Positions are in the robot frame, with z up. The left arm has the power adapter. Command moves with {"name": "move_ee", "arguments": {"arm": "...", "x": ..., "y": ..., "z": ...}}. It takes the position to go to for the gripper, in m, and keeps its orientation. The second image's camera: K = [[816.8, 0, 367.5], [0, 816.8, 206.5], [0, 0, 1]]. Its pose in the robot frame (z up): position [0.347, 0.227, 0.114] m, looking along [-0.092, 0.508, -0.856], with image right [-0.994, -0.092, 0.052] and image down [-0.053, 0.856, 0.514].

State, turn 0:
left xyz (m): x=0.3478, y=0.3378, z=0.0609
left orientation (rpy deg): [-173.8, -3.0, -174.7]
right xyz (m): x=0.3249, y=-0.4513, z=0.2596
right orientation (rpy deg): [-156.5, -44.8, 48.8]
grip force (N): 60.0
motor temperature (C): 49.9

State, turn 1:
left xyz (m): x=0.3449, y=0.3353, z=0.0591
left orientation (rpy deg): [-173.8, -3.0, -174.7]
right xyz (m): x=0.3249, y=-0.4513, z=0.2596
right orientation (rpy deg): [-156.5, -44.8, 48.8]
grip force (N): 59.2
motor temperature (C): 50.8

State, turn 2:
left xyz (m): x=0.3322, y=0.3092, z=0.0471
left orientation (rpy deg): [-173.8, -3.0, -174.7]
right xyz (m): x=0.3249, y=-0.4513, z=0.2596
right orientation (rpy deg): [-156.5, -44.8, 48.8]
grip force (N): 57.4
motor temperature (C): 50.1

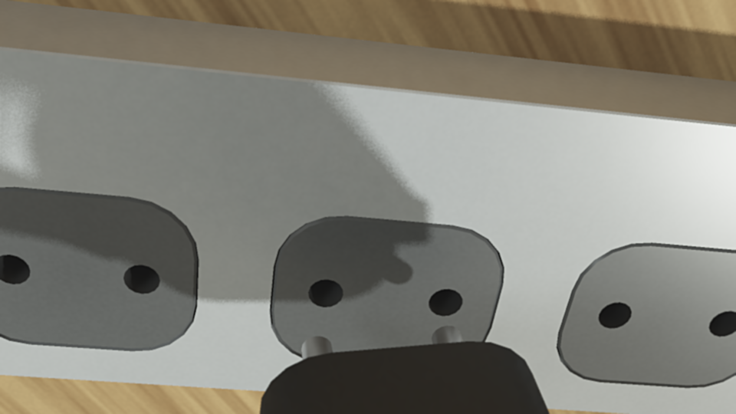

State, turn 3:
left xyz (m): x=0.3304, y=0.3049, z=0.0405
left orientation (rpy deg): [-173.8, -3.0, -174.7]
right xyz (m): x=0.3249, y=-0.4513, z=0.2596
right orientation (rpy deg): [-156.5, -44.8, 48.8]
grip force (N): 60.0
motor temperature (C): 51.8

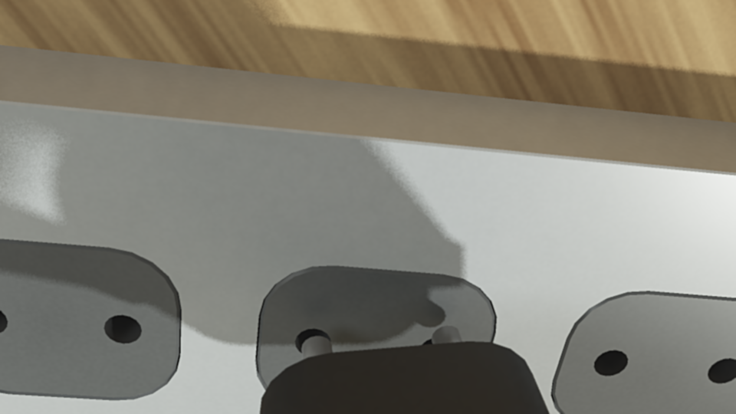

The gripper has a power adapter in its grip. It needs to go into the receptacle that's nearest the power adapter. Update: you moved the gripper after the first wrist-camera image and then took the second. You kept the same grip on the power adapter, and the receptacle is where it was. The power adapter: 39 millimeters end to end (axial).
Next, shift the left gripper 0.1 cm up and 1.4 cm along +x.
{"name": "move_ee", "arguments": {"arm": "left", "x": 0.3444, "y": 0.3049, "z": 0.0415}}
